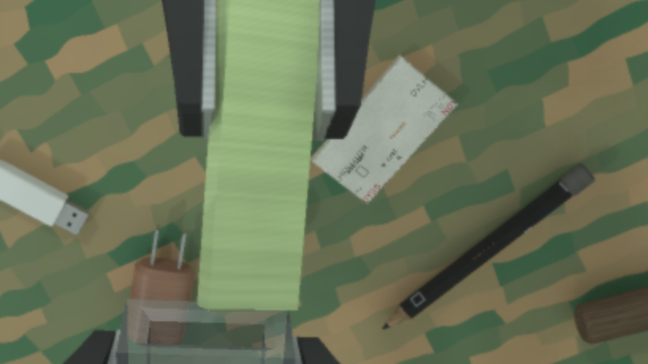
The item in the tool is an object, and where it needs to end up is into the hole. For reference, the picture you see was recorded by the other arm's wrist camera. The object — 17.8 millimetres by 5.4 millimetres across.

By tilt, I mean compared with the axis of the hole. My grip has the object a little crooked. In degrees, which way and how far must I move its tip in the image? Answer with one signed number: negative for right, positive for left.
-2°

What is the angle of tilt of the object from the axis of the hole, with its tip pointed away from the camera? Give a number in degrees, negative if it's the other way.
-22

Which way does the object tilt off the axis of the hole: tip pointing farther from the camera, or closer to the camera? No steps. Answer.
Closer

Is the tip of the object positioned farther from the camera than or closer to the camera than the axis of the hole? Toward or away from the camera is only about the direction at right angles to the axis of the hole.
Farther

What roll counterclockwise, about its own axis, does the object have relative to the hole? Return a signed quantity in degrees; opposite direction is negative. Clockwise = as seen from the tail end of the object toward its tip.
+22

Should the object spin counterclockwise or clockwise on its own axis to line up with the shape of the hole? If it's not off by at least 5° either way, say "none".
Clockwise

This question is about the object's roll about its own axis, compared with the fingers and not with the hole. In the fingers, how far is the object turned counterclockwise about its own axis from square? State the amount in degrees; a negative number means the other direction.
+23
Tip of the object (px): [247, 308]
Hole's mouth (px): [206, 327]
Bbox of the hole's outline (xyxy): [146, 312, 266, 342]
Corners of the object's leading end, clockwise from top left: [197, 306], [283, 306], [297, 311], [208, 311]
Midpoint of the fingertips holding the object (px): [265, 126]
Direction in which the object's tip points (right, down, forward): [-0.07, 0.99, 0.12]
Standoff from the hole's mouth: 3.6 mm
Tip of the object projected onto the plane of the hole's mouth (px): [246, 325]
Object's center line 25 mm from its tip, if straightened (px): [255, 181]
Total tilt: 22°
